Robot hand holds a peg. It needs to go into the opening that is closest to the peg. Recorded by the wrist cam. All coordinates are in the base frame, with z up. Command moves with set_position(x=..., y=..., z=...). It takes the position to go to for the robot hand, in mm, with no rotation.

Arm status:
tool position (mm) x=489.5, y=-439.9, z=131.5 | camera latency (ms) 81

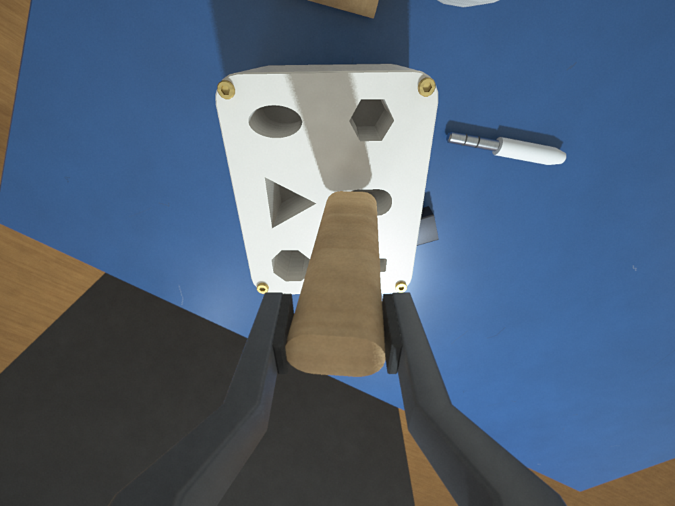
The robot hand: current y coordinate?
-439.9 mm
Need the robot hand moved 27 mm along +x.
set_position(x=516.5, y=-439.9, z=131.5)
